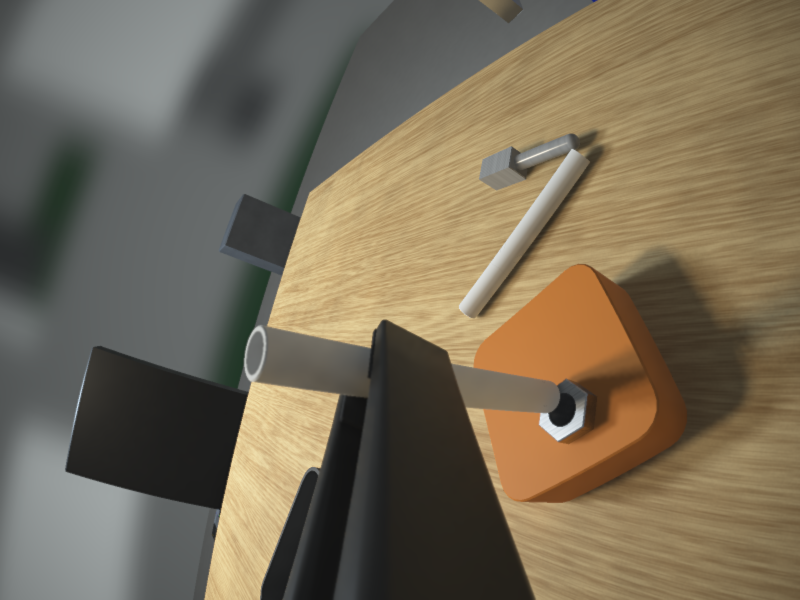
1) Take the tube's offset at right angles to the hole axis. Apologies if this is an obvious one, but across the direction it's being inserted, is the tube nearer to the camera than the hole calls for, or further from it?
further
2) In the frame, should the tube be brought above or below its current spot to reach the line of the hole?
Below
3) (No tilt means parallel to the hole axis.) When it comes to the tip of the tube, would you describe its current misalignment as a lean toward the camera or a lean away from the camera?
Away
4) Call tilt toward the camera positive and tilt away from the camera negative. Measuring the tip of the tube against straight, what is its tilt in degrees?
-8°
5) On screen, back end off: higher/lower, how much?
Lower, 5°
